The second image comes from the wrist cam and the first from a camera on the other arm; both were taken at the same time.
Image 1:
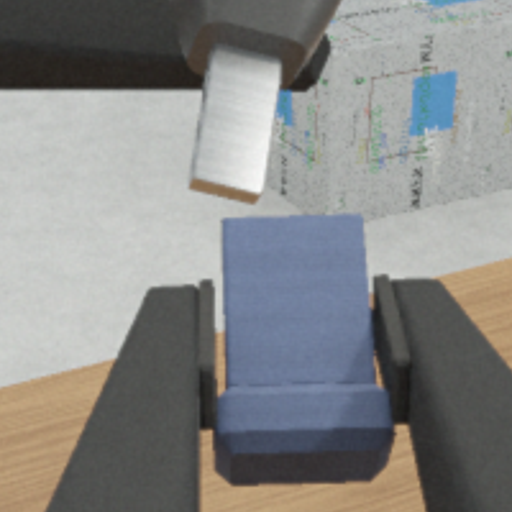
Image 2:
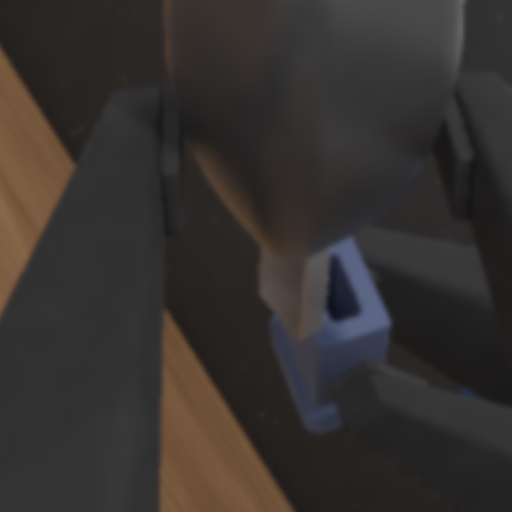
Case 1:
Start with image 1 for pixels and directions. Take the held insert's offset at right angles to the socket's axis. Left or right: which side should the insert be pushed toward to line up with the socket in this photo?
right
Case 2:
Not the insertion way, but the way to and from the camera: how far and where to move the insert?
8.8 mm closer to the camera
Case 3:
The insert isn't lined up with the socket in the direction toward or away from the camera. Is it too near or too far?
Too far
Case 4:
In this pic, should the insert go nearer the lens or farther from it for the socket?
Nearer
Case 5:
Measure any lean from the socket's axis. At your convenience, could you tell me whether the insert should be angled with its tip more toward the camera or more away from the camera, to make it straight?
Toward
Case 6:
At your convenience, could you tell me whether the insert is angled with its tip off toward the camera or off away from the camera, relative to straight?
Away
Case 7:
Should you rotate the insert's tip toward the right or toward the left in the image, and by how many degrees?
Toward the right, 10.1°
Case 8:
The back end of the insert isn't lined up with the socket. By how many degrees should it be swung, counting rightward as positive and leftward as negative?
-10.1°
